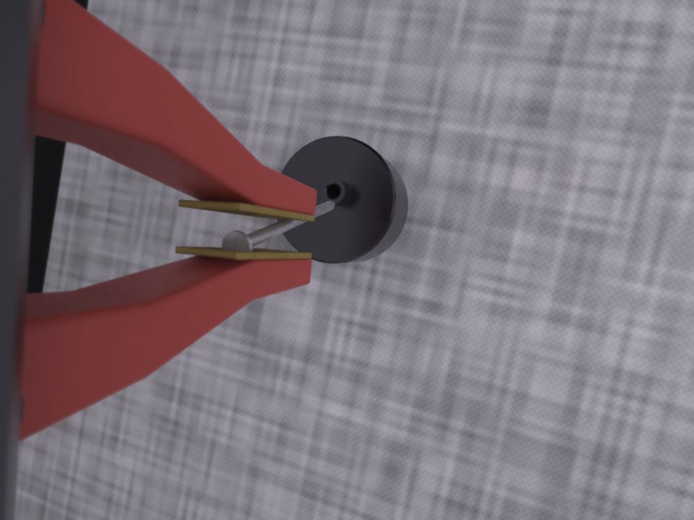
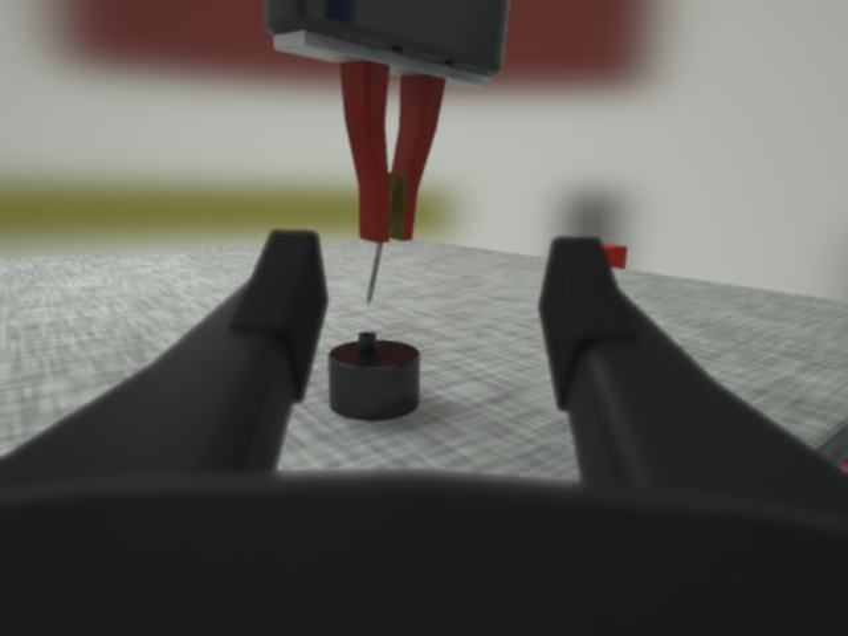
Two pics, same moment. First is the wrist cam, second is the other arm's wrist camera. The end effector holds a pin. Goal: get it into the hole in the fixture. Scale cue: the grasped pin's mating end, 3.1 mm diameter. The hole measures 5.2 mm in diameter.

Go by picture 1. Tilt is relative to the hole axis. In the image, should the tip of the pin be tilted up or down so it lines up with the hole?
down
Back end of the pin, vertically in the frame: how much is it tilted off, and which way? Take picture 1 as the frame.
13°, down
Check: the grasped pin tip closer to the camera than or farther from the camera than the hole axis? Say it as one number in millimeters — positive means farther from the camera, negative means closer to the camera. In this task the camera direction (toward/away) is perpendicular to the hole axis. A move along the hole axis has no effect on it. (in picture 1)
-7
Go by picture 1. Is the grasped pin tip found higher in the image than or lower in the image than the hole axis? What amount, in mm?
Lower, 4 mm
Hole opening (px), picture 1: [332, 190]
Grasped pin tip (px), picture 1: [334, 203]
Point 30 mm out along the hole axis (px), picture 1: [302, 179]
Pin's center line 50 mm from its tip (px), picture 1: [265, 233]
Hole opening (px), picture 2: [367, 334]
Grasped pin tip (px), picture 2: [368, 305]
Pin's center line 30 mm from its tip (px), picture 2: [378, 250]
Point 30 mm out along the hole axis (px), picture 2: [366, 278]
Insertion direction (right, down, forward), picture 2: [-0.02, 0.97, 0.24]
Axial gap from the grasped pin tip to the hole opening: 14 mm
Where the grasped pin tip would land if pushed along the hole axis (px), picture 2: [368, 330]
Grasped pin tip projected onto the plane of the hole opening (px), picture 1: [346, 207]
